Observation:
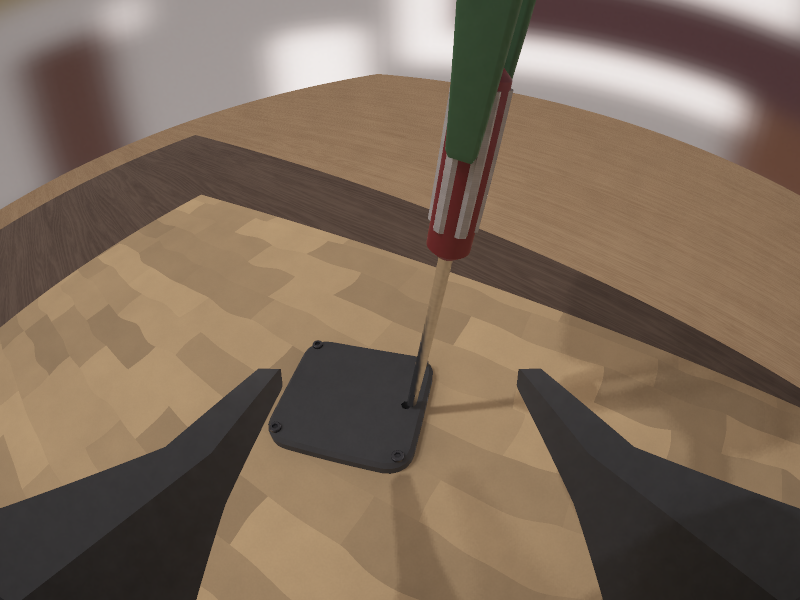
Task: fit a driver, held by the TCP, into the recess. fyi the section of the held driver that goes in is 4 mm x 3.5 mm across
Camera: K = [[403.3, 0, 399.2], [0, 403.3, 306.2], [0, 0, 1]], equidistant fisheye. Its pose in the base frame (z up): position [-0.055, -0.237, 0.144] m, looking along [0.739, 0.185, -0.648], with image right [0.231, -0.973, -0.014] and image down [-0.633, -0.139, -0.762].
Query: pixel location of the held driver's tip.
(411, 403)
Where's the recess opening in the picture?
(406, 405)
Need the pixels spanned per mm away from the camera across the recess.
1.9
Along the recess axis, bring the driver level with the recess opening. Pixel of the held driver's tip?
(411, 406)
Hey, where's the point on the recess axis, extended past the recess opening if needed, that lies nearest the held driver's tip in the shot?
(406, 402)
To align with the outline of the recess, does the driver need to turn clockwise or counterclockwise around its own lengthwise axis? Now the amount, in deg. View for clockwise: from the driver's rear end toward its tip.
Can't tell exactly from this view: somewhere between 11.0 degrees clockwise and 19.0 degrees counterclockwise. I'd look again from closer, or from another side.
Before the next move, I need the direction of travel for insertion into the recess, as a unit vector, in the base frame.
[0.00, 0.00, -1.00]
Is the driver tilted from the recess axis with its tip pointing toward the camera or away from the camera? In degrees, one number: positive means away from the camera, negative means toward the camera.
5.4
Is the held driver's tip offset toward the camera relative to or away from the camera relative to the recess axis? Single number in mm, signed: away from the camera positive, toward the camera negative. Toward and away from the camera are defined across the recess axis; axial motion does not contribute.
0
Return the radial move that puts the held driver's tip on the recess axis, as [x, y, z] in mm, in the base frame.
[0.0, 2.3, 0.0]
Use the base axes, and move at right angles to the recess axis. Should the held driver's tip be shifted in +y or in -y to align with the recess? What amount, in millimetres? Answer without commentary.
+y, 2 mm
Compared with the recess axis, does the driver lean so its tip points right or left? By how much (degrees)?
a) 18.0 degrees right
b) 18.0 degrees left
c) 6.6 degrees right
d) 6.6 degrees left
d
